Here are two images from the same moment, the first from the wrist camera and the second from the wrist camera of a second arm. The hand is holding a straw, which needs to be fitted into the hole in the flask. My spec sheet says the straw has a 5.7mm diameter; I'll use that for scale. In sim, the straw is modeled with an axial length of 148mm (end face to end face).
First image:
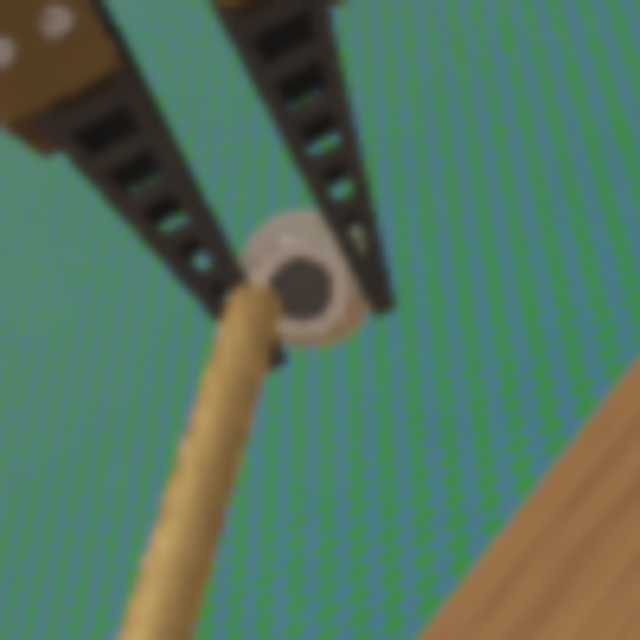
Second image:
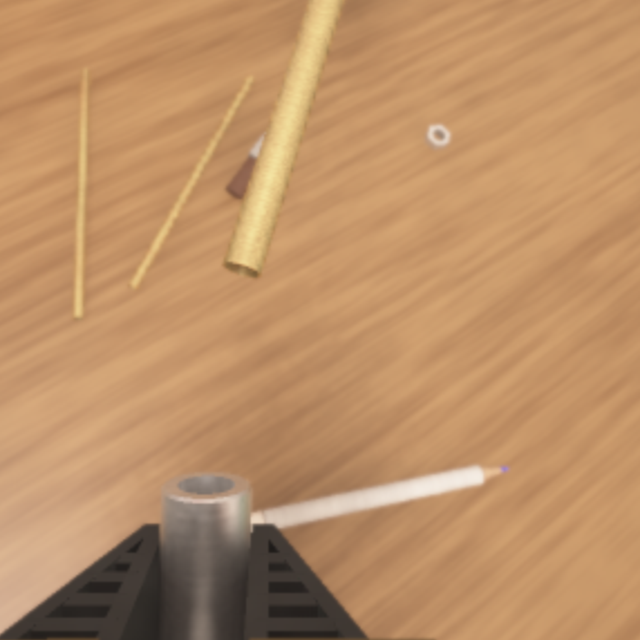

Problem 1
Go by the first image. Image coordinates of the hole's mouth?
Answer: [301, 289]
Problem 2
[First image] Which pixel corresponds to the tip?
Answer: [255, 307]
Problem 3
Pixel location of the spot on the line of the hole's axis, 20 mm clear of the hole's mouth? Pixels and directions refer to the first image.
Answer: [298, 293]
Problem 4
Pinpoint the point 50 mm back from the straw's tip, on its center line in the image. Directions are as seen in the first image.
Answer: [179, 558]
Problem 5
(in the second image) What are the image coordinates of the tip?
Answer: [241, 270]
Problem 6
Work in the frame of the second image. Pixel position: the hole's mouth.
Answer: [206, 484]
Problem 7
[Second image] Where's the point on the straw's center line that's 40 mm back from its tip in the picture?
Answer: [314, 40]
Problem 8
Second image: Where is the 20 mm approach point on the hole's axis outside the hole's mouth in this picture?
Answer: [208, 336]
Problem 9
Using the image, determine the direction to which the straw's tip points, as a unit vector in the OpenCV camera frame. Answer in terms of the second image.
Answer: [-0.27, 0.87, -0.41]
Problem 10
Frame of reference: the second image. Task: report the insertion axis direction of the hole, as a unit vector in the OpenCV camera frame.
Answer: [-0.01, 0.99, -0.10]
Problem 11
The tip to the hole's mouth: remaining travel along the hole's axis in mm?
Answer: 29.2 mm
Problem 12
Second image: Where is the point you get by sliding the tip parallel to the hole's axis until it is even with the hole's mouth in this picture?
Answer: [239, 486]
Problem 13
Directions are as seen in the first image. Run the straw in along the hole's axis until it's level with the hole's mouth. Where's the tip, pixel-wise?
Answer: [263, 299]
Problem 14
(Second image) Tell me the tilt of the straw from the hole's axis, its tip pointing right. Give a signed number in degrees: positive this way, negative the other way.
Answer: -17
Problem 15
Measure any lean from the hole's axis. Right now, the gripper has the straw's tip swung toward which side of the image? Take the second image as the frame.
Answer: Left
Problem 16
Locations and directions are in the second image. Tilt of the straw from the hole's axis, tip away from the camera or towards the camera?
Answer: towards
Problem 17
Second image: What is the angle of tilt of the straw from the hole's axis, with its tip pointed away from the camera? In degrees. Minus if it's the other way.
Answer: -18
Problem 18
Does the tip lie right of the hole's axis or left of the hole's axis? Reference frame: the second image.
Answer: right
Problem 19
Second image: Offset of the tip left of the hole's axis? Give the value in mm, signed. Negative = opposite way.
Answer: -4.5
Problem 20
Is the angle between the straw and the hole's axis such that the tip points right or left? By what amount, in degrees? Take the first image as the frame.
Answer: right, 6 deg
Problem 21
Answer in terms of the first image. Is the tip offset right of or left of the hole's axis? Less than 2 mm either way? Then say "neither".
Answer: left
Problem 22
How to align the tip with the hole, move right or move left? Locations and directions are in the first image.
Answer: right
